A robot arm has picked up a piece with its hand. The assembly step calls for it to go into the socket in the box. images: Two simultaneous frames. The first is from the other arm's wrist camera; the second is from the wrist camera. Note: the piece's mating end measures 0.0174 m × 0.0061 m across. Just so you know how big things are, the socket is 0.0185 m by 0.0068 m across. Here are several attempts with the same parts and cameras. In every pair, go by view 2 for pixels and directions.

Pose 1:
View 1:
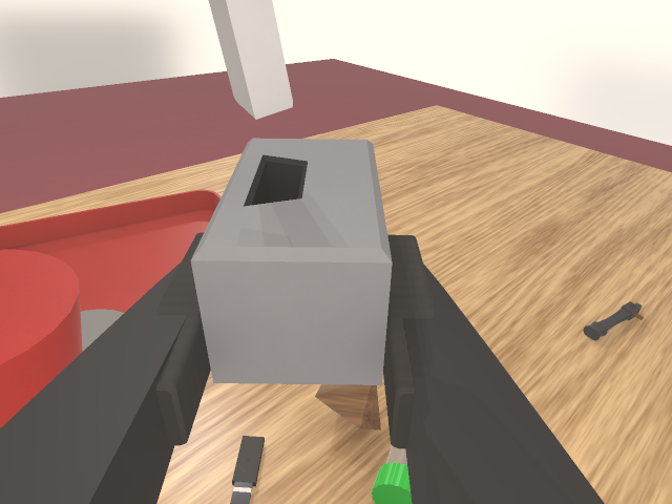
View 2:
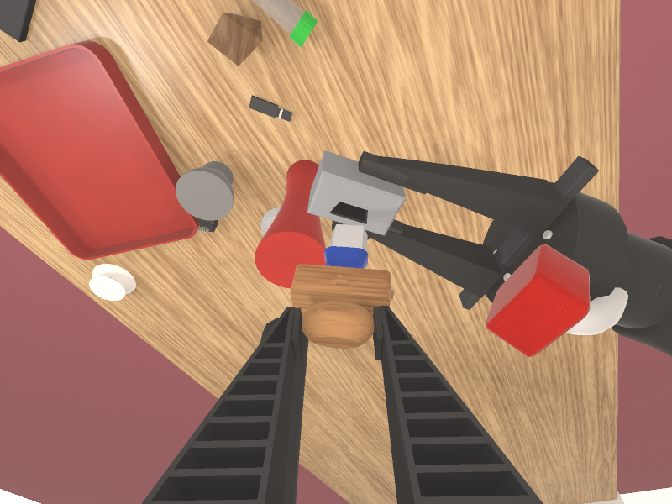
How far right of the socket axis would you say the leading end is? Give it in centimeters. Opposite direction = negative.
-0.07

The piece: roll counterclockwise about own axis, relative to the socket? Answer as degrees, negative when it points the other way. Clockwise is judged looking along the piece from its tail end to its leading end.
+21

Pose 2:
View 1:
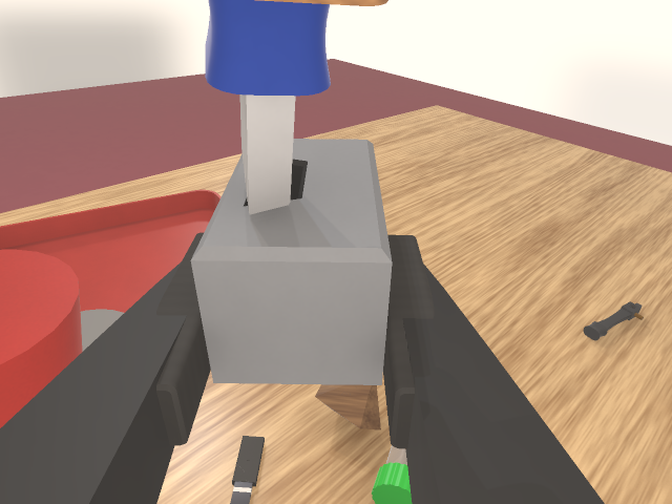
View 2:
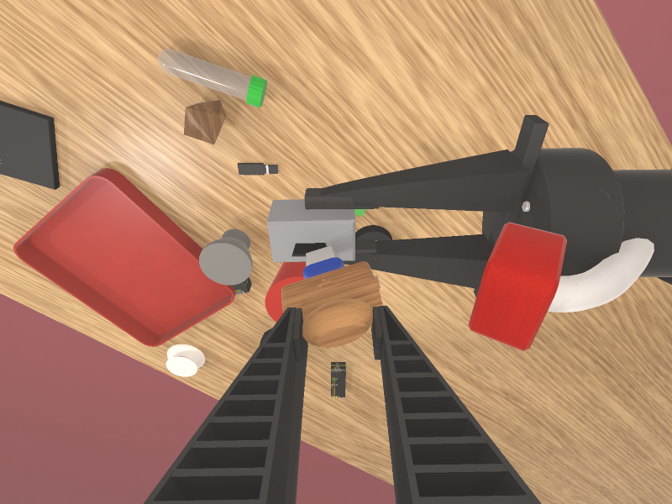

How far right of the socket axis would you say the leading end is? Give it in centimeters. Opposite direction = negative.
+0.48

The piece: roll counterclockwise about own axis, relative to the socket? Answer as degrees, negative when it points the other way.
+13
